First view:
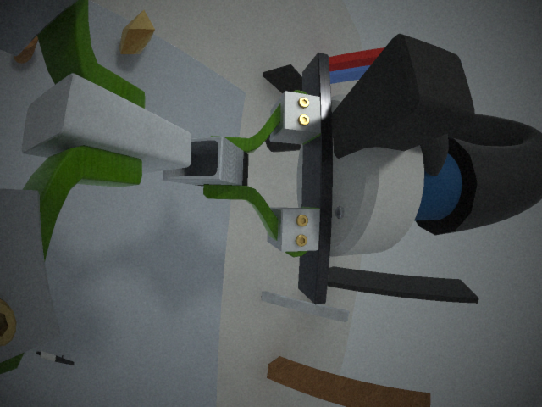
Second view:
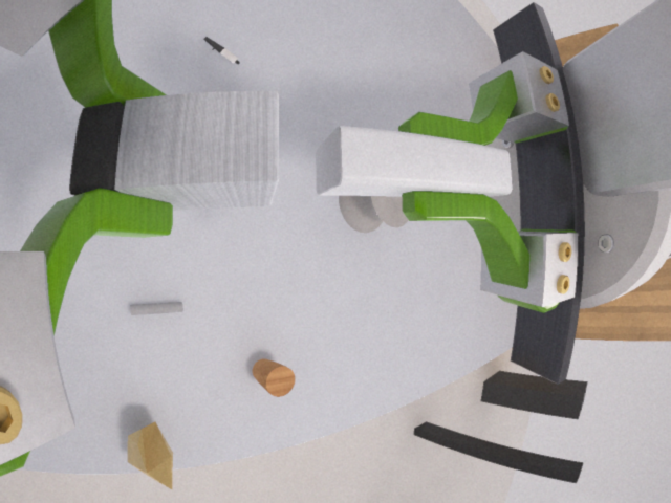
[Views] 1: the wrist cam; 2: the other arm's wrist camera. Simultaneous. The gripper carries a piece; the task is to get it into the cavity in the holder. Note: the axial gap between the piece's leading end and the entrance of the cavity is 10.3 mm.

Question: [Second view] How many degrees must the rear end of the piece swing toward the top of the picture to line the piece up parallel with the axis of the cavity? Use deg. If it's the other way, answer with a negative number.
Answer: 0
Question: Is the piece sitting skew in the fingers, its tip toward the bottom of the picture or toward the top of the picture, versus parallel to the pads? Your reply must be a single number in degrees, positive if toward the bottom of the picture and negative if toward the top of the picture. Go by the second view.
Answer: 0
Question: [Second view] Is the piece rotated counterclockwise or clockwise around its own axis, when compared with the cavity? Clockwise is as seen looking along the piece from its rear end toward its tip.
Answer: counterclockwise
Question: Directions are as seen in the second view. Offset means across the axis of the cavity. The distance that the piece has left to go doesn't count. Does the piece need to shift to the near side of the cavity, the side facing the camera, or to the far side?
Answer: near
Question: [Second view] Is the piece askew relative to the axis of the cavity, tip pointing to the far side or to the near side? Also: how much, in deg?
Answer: 1° to the near side
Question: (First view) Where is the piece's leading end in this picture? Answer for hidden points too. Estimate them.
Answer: (164, 153)
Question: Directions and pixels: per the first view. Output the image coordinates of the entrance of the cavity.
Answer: (190, 158)
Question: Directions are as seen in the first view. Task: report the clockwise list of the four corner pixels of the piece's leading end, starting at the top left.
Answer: (141, 141), (191, 131), (191, 167), (141, 174)
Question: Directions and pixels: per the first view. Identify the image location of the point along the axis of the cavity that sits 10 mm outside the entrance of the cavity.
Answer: (174, 153)
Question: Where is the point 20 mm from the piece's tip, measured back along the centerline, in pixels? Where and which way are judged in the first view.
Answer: (117, 138)
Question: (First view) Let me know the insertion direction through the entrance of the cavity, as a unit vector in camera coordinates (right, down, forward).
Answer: [0.19, 0.02, 0.98]
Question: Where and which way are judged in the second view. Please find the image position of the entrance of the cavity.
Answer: (274, 157)
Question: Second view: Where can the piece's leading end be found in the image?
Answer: (326, 164)
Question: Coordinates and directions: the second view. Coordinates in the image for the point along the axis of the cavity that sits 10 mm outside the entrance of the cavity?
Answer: (328, 158)
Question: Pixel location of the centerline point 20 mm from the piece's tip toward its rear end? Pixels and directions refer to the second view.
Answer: (415, 169)
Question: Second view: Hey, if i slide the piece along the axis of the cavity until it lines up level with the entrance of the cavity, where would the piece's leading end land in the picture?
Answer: (272, 163)
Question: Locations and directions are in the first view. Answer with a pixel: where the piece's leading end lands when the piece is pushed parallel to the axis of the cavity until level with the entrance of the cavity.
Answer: (181, 158)
